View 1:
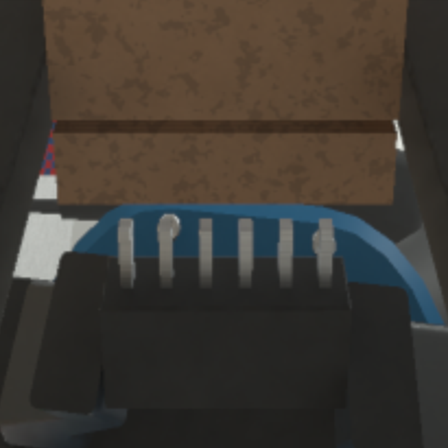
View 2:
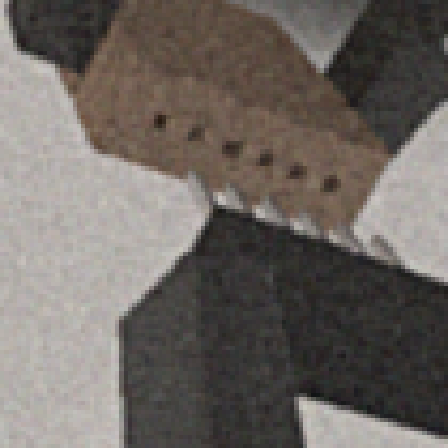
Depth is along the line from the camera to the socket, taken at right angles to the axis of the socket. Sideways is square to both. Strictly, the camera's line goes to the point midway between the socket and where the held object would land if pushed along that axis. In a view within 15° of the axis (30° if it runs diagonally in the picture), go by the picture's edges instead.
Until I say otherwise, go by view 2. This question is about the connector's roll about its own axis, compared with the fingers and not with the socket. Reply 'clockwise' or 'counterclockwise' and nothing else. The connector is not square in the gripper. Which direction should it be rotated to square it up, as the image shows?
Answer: counterclockwise
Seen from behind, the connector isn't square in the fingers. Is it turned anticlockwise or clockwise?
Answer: clockwise
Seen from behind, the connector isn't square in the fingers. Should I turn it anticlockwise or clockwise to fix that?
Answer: anticlockwise
